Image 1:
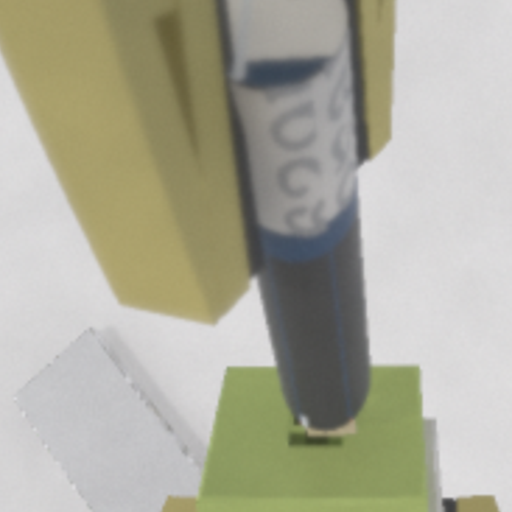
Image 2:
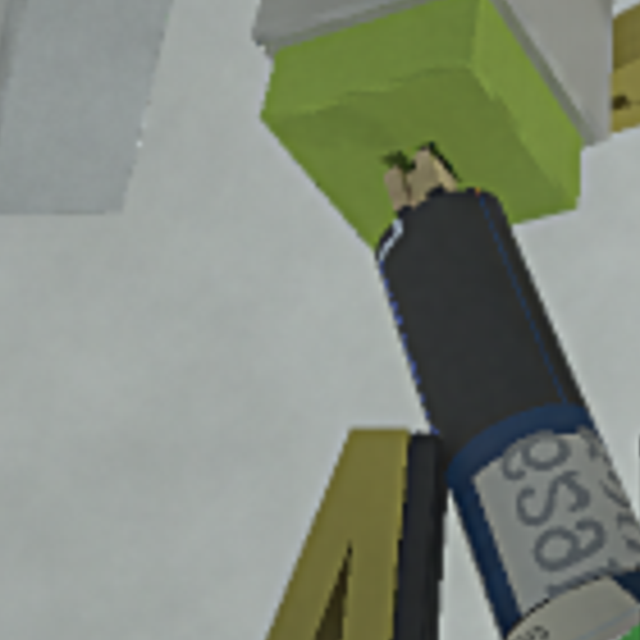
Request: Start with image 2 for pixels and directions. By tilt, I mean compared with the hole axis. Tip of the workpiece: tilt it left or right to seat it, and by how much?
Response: Right by 18.0°

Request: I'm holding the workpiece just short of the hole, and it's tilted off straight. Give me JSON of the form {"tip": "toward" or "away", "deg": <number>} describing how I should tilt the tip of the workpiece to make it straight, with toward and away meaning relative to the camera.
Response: {"tip": "toward", "deg": 12.2}

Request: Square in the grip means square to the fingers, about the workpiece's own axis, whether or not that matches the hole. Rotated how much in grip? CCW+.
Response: +25.4°

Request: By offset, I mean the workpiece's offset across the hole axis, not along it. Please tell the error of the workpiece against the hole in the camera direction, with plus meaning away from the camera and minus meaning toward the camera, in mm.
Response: -1.5 mm
